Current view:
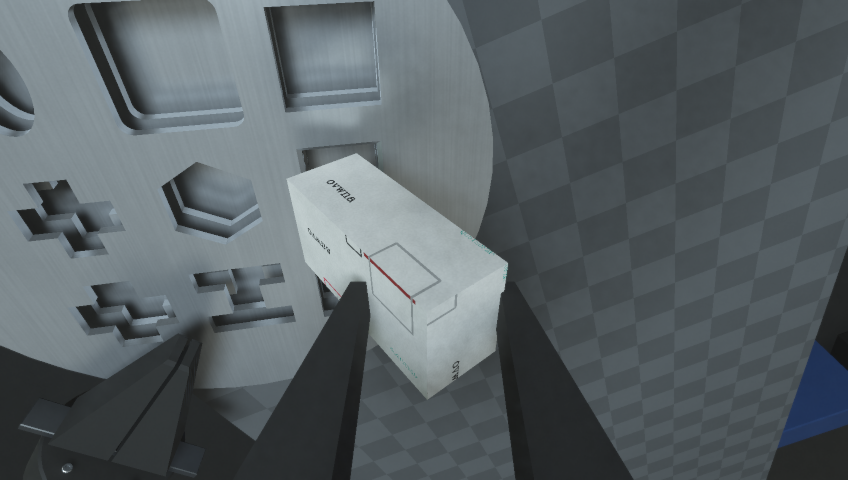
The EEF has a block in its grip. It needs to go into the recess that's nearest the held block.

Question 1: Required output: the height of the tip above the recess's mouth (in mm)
20 mm
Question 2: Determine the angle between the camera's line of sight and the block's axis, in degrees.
42°
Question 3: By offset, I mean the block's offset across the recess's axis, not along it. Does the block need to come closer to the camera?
No.
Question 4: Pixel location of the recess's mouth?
(345, 191)
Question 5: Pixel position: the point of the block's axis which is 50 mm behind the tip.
(399, 272)
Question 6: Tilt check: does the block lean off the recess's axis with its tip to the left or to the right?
left
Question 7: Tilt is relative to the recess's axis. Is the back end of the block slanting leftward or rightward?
It slants rightward.
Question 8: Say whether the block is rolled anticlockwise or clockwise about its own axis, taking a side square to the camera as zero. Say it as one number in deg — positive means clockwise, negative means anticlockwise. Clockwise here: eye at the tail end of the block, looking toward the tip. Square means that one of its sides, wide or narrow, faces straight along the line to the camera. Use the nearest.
30
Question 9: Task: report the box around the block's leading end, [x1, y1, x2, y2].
[286, 153, 365, 262]
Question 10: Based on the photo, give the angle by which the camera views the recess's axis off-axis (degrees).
32°
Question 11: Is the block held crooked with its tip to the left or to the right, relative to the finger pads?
left
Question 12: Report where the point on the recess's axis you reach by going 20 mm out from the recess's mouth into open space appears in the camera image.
(348, 216)
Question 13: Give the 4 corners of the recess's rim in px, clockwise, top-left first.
(301, 152), (377, 145), (383, 225), (317, 233)
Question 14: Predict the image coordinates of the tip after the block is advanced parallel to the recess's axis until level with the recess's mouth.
(329, 185)
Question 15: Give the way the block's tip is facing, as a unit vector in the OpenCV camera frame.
[-0.62, -0.50, 0.61]
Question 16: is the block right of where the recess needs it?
no
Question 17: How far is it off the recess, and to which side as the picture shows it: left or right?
7 mm to the left
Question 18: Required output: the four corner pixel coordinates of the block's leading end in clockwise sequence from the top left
(286, 178), (356, 153), (365, 234), (305, 262)
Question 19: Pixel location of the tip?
(330, 209)
